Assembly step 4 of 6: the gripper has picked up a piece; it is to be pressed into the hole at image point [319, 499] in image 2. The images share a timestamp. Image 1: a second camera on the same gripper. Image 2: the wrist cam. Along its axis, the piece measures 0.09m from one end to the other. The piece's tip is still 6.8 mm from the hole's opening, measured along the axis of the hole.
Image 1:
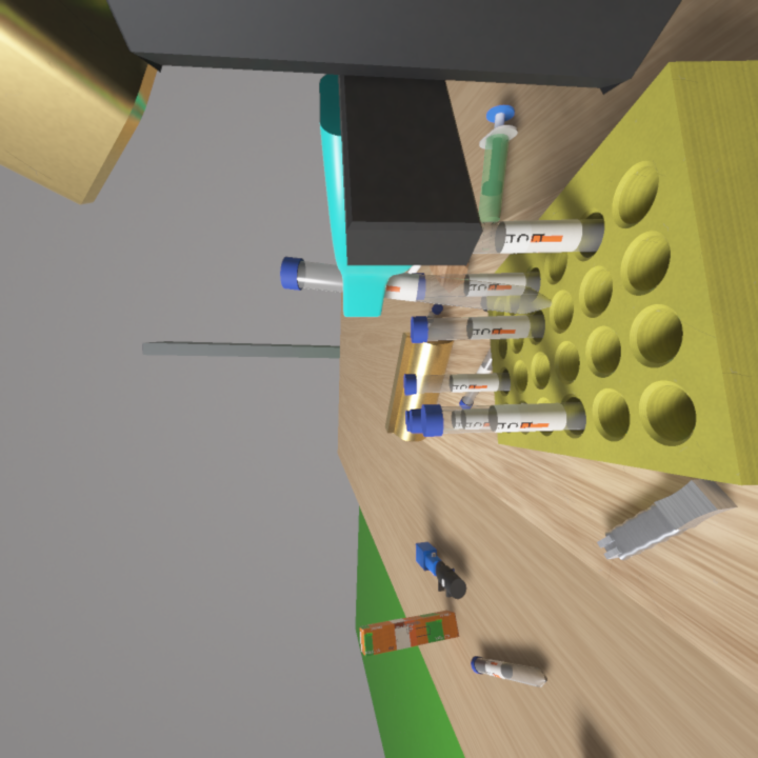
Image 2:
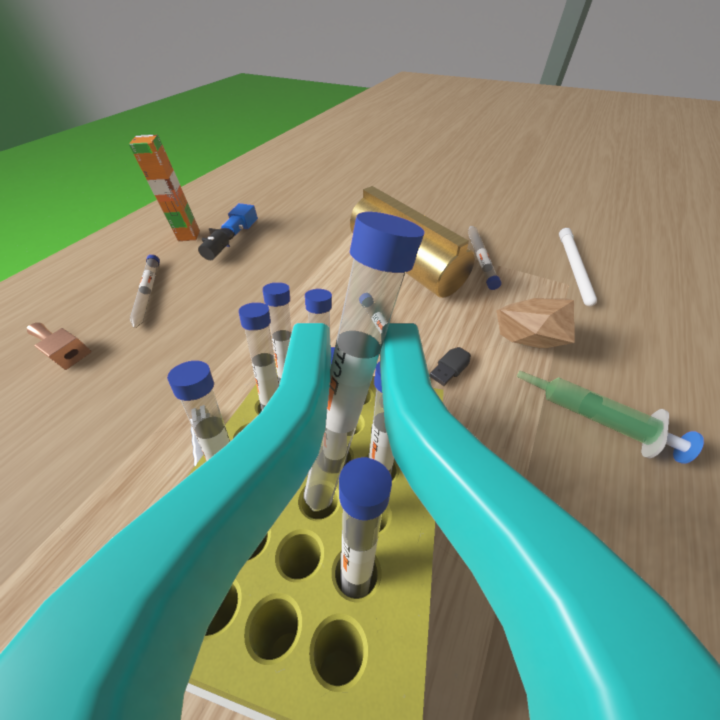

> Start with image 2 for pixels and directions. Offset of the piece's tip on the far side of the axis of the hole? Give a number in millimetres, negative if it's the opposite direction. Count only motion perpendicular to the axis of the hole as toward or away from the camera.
-6.1
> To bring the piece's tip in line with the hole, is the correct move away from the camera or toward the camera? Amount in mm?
6.1 mm away
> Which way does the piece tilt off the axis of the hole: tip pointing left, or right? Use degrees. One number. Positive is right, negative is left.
-10
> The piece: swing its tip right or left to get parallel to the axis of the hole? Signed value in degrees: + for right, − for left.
+10
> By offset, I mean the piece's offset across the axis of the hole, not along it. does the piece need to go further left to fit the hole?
no
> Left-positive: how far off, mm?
1.5 mm
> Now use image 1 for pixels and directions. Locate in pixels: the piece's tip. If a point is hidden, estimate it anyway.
(550, 303)
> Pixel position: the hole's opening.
(560, 312)
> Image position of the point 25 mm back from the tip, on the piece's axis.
(474, 294)
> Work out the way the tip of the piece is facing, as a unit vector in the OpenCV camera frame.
[0.99, 0.13, -0.05]
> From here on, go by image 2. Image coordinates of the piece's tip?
(315, 507)
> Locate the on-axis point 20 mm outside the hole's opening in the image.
(317, 466)
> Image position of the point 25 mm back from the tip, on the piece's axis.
(327, 463)
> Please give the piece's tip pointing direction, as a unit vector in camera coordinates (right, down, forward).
[-0.20, 0.77, 0.61]
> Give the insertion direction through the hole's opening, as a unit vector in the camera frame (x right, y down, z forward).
[-0.03, 0.78, 0.62]
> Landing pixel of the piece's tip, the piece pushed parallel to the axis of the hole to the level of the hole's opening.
(316, 517)
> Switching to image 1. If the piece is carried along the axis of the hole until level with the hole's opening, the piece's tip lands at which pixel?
(570, 302)
